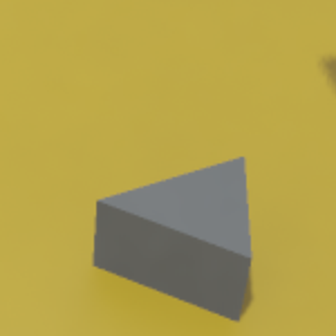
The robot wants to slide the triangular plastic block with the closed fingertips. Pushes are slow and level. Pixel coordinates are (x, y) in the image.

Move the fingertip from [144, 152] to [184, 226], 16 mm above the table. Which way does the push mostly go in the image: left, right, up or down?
down

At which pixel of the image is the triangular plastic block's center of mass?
[192, 237]

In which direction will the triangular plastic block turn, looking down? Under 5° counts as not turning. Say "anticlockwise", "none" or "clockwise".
none
